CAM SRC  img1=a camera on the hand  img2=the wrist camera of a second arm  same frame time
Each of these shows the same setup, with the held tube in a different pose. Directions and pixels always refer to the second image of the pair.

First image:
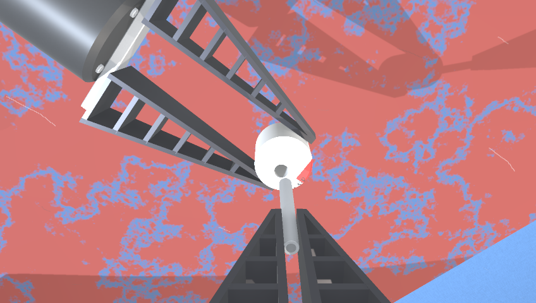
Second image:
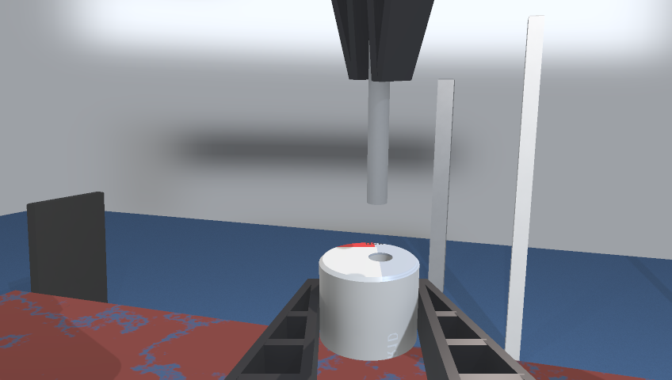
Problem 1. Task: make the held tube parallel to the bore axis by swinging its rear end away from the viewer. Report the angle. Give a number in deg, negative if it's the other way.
0
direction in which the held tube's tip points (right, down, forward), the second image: [0.00, 0.97, 0.26]
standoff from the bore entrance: 17.6 mm

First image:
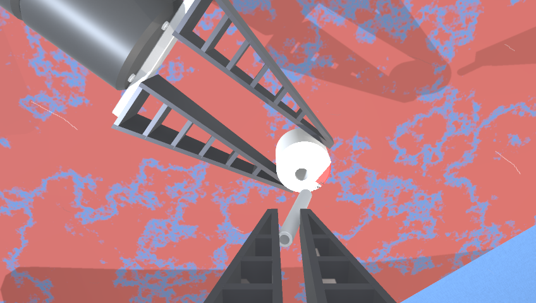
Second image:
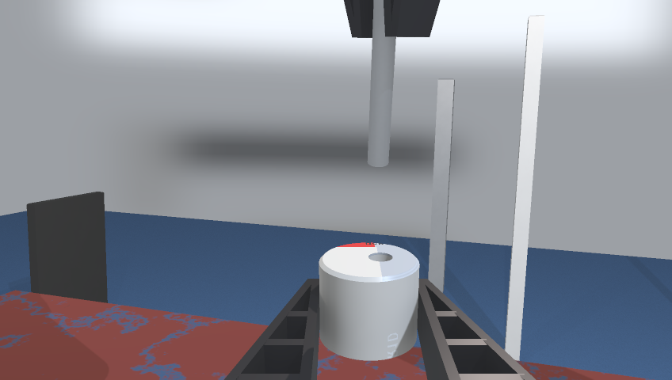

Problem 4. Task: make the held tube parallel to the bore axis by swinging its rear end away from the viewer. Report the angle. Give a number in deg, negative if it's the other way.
15
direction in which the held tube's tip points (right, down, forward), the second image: [-0.01, 0.87, 0.50]
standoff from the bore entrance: 30.4 mm

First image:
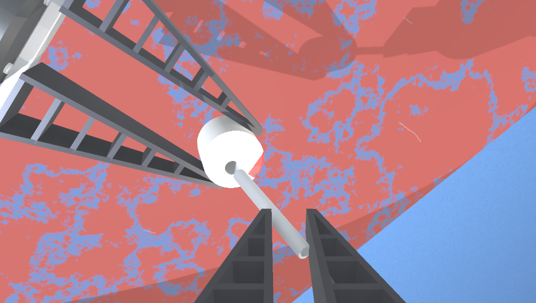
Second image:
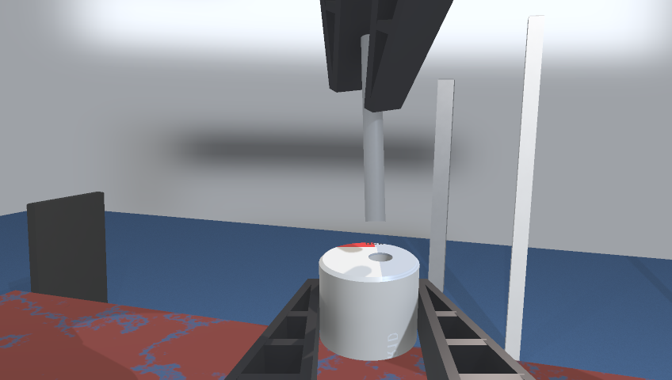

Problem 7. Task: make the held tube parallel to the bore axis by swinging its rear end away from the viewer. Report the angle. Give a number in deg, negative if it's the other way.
-17
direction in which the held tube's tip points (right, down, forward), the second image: [0.02, 1.00, -0.05]
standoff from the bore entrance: 11.7 mm
